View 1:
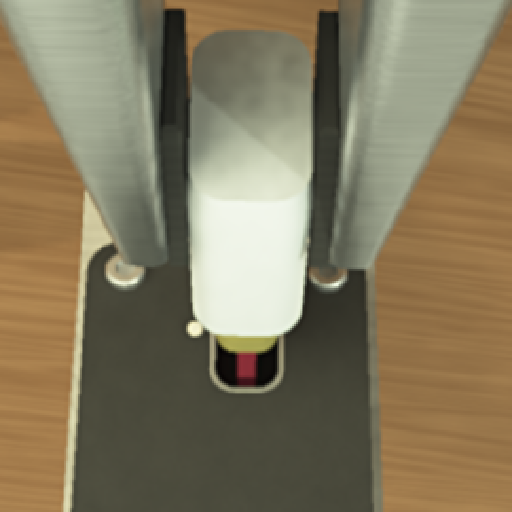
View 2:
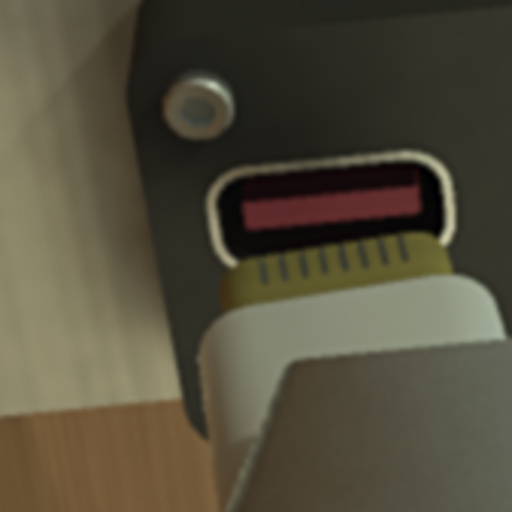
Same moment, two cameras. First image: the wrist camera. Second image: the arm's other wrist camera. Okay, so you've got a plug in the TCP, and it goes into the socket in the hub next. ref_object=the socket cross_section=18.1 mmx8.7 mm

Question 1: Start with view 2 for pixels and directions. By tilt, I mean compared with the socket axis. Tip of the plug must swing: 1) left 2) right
2
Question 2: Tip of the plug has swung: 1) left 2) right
1
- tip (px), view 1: (247, 291)
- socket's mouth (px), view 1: (247, 330)
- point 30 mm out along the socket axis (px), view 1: (248, 206)
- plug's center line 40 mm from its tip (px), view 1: (250, 137)
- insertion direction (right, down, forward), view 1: [-0.02, 0.46, 0.89]
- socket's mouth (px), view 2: (331, 213)
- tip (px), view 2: (336, 289)
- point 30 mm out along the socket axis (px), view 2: (331, 441)
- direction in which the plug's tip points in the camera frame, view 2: [-0.17, -0.53, 0.83]
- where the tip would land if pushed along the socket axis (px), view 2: (336, 213)
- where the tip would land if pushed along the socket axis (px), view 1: (246, 332)
